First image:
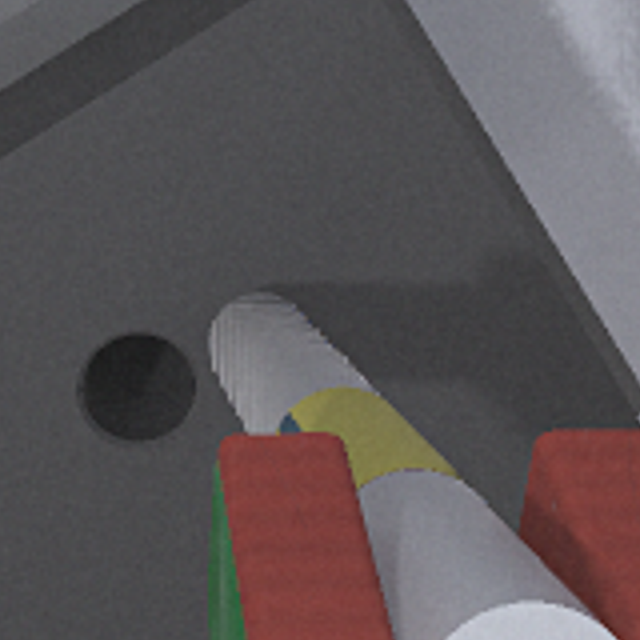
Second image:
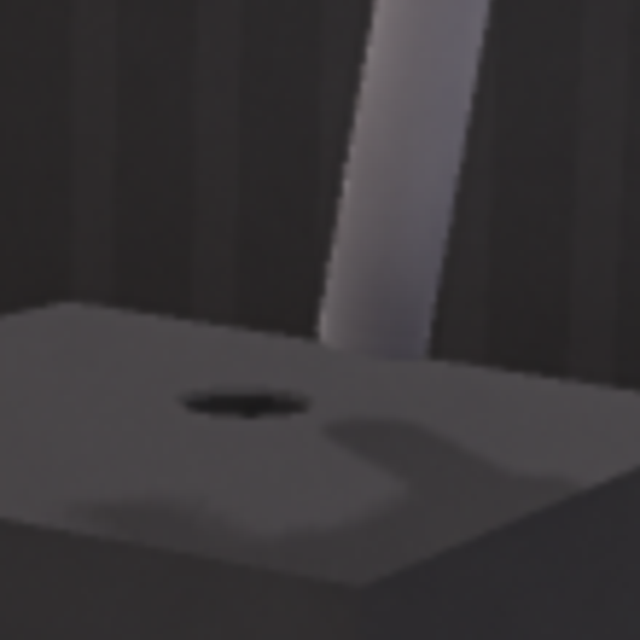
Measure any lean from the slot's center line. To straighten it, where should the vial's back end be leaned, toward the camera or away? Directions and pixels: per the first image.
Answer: It should be leaned away from the camera.

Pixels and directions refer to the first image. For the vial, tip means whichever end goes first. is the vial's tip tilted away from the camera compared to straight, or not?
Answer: yes

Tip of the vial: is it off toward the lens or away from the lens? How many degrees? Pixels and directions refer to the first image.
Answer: Away from the lens, 9°

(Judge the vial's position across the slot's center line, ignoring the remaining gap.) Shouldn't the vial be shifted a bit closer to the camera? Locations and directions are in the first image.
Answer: No

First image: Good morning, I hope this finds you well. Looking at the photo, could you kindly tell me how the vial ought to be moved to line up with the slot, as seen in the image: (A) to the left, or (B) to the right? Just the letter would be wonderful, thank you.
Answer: A

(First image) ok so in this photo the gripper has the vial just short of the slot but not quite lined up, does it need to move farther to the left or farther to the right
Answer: farther to the left
